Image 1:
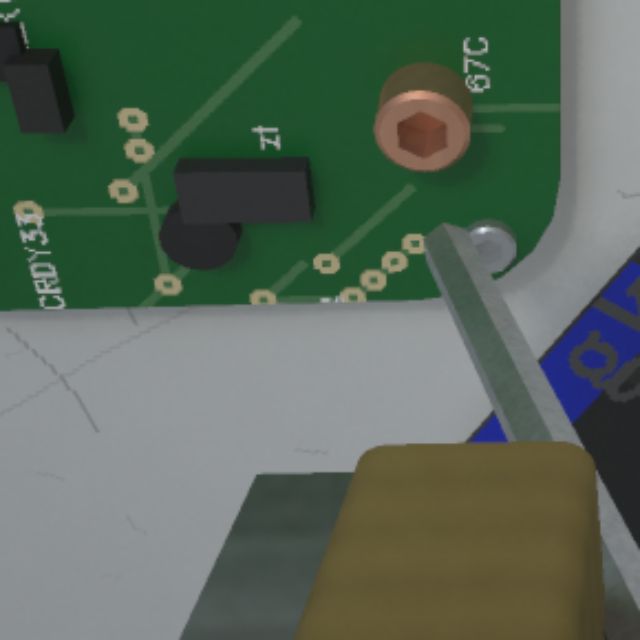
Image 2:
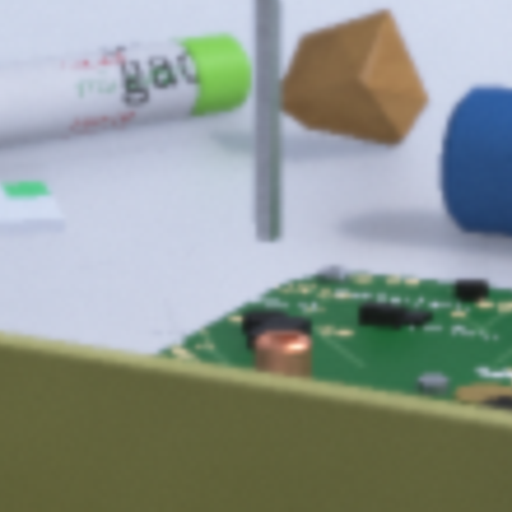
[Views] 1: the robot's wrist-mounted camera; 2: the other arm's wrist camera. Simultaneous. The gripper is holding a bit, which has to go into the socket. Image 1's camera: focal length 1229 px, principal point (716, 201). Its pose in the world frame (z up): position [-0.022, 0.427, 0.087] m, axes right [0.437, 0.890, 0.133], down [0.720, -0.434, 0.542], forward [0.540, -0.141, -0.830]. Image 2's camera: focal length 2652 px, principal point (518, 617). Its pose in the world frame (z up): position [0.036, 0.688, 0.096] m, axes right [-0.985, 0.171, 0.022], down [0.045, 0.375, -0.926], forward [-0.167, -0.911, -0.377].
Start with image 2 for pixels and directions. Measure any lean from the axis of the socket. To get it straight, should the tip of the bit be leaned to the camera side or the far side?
Lean it 17° to the camera side.
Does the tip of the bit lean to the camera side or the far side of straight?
It leans to the far side, by 17°.
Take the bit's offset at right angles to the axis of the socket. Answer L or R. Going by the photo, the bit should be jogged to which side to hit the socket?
R
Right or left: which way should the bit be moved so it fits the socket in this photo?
right
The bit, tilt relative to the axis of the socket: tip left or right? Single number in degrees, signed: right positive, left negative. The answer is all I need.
0
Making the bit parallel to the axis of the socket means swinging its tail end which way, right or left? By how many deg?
0°
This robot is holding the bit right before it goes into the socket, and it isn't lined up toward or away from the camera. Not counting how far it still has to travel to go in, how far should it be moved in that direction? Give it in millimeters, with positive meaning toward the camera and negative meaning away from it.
-2 mm
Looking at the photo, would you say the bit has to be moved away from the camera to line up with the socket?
Yes
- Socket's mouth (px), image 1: (422, 135)
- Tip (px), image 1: (445, 243)
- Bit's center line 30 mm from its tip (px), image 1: (602, 559)
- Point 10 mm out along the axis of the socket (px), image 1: (411, 215)
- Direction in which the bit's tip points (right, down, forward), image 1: [-0.40, -0.40, 0.83]
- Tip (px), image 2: (267, 237)
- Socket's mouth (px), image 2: (282, 339)
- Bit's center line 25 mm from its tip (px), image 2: (266, 30)
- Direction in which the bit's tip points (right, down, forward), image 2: [-0.05, 0.77, 0.63]
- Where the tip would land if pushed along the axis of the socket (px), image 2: (269, 343)
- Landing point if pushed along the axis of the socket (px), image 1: (454, 143)
